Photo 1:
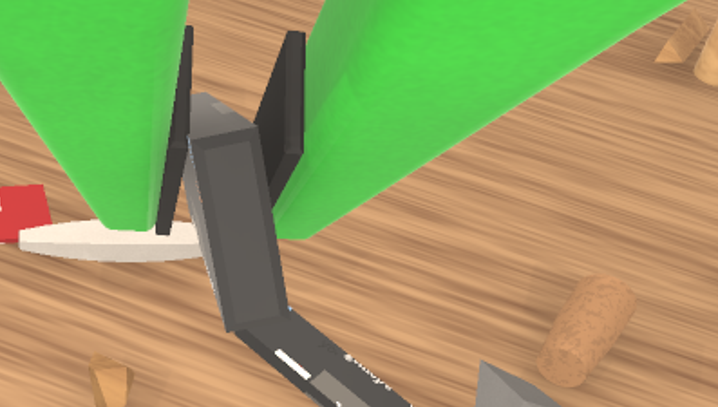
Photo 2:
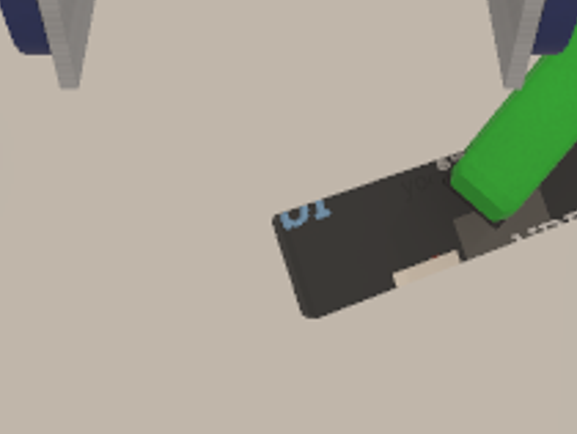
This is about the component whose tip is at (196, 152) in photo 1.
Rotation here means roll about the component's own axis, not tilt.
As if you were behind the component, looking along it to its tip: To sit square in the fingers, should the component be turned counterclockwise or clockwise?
Clockwise

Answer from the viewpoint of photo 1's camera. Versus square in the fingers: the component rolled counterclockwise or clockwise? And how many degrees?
Counterclockwise, 15°

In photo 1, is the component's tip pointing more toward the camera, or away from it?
Away
